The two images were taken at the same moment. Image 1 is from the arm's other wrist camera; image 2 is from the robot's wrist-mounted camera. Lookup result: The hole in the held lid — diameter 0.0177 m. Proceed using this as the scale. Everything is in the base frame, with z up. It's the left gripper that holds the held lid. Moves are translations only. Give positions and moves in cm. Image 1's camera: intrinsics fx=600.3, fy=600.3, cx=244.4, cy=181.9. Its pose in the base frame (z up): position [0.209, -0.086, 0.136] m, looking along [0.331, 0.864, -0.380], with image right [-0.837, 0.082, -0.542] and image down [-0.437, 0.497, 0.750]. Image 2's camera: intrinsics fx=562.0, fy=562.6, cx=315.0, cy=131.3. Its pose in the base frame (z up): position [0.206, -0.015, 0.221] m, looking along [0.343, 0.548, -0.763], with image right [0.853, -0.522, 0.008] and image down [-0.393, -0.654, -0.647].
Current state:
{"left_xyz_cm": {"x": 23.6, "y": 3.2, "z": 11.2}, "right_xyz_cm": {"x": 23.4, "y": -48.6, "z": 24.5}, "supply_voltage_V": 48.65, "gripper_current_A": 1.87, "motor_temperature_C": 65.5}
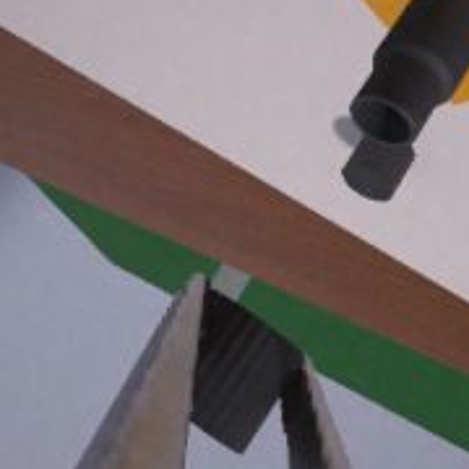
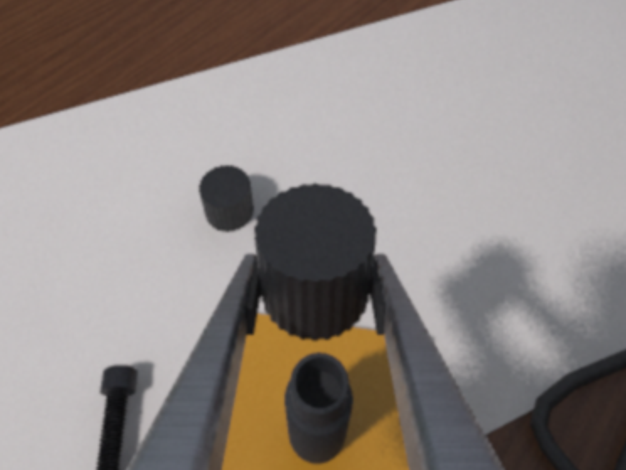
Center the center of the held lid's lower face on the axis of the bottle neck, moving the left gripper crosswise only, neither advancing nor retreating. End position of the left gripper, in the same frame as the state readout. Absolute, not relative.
{"x": 23.6, "y": 2.8, "z": 11.2}
